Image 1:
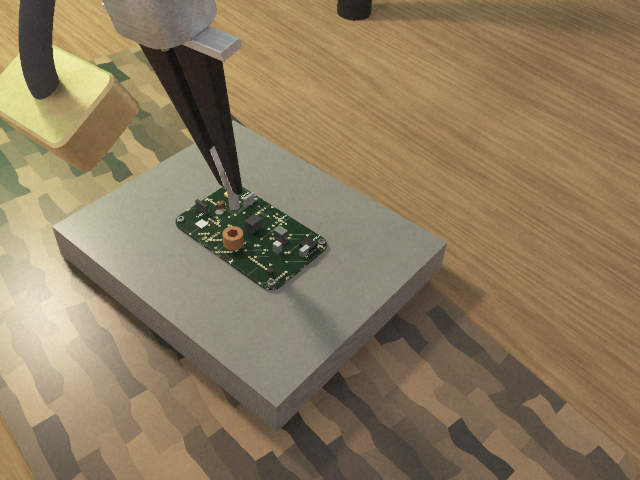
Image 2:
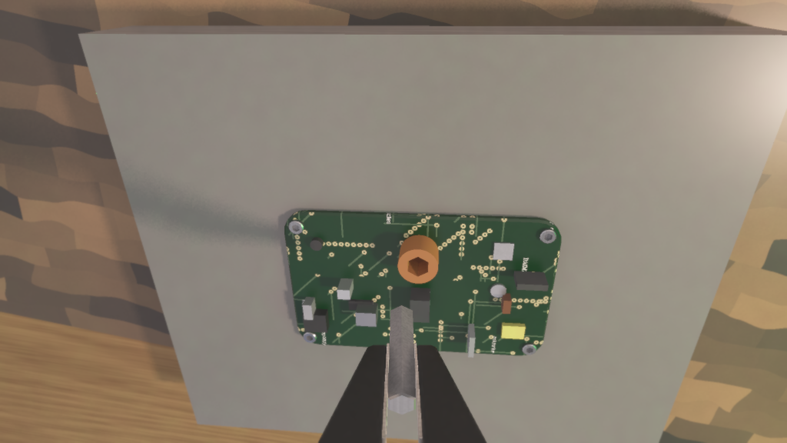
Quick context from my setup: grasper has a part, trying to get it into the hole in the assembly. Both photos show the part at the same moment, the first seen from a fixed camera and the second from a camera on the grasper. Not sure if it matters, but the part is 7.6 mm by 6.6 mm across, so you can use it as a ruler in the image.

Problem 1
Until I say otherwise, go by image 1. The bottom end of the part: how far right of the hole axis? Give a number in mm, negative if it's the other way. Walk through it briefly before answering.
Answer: Tip at (234, 207), hole at (232, 233)
Gap along the axis ≈ 26.7 mm
Pushed straight in, it lands at (236, 235)
Its miss has a component of 3.2 px right
Scale that way ≈ 1.45 px/mm
Offset = 3.2 / 1.45 = 2.2 mm
=> 2.2
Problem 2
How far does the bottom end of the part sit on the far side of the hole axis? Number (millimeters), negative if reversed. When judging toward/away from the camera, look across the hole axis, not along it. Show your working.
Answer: Image 1: tip at (234, 207), hole at (232, 233)
Image 2: tip at (401, 314), hole at (417, 266)
Let g be the gap along the axis, d the offset away from image 1's camera, and s the offset to the right in image 1
s ≈ 2.2 mm
In image 1 it looks 17.1 mm out along the axis: 0.71 g + 0.7 d = 17.1
In image 2 it looks -3.6 mm across the axis (right is positive): 0.78 d - 0.62 s = -3.6
Solving: g = 26.9 mm, d = -2.9 mm
=> -2.9
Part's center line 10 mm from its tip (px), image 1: (232, 195)
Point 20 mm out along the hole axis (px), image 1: (231, 212)
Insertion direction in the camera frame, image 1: [-0.04, 0.71, 0.70]
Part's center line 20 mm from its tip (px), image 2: (401, 363)
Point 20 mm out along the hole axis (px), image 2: (414, 301)
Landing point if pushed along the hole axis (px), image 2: (407, 265)
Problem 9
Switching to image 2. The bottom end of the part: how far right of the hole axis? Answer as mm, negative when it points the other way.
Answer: -3.6
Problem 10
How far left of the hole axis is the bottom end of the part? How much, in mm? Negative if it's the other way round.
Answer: 3.6
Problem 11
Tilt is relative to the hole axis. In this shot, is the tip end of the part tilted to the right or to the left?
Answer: It's tilted to the left.
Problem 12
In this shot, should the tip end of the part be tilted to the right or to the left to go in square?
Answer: It should be tilted to the right.
